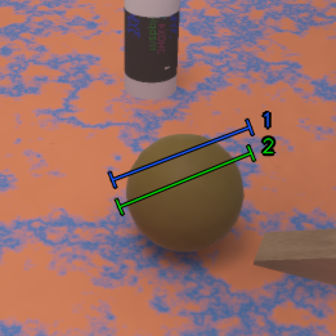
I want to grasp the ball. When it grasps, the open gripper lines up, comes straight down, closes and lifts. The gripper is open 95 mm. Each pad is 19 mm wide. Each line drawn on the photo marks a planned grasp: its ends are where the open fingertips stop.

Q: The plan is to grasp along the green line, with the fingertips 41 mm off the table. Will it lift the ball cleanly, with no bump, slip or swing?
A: Yes
